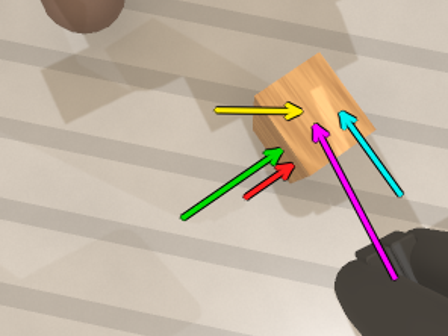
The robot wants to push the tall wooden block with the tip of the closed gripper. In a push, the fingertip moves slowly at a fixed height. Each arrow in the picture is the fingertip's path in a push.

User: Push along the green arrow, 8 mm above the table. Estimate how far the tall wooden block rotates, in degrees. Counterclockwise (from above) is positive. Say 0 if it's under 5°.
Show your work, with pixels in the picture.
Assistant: The push goes from (183, 217) to (279, 151).
In the picture, it goes mostly right.
The center of mass is at (302, 129). Projected to the push's height, it's at (295, 138).
The push's line passes through the center of mass.
Pushing right, through the center of mass, slides it with almost no turn.
Answer: 0
